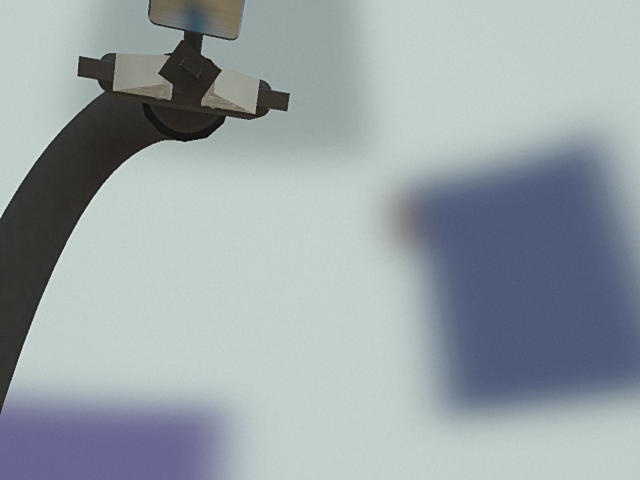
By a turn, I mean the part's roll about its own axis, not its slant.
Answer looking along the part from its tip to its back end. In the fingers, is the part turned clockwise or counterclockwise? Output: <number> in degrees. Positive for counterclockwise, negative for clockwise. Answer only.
-27.7
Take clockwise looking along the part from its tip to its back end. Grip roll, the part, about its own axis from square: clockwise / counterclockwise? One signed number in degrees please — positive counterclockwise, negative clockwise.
-27.7
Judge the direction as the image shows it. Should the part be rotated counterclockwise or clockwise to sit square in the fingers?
counterclockwise
